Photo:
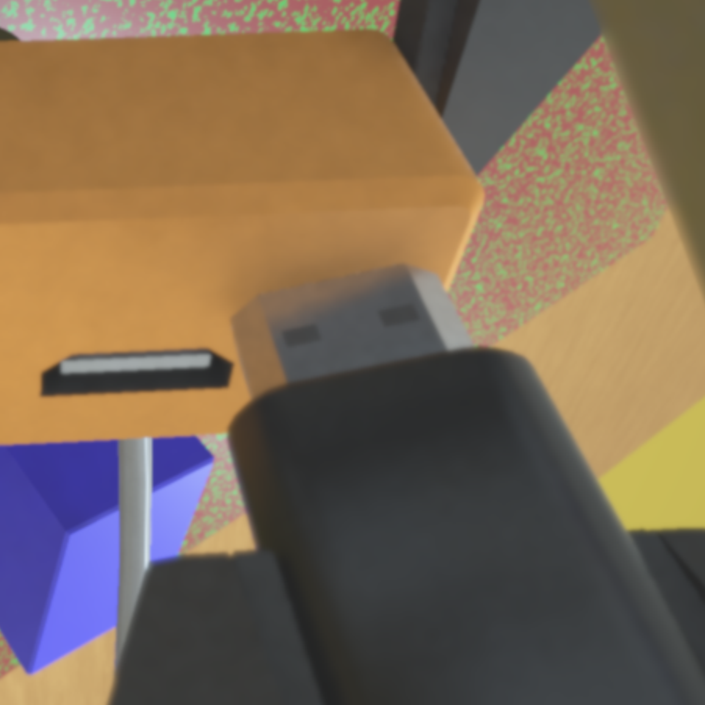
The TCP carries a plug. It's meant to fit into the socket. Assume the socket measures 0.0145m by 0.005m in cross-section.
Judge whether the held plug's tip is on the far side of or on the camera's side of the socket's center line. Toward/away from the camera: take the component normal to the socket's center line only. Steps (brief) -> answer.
Leading end at (331, 298), socket at (137, 372)
Gap along the axis ≈ 1.6 mm
Pushed straight in, it lands at (324, 280)
Its miss has a component of 43.0 px towards the camera
Scale that way ≈ 8.82 px/mm
Offset = 43.0 / 8.82 = 4.9 mm
Answer: camera's side
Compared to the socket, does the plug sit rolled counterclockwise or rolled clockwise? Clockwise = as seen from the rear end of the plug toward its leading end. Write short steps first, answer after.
Across its leading end, its midline runs from (229, 319) to (435, 275)
Matched to the socket, that would run from (229, 302) to (432, 293)
So it's rolled about 15° counterclockwise
Answer: counterclockwise
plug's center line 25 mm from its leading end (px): (482, 672)
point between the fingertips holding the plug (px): (431, 564)
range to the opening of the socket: 8.1 cm
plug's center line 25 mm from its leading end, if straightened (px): (482, 672)
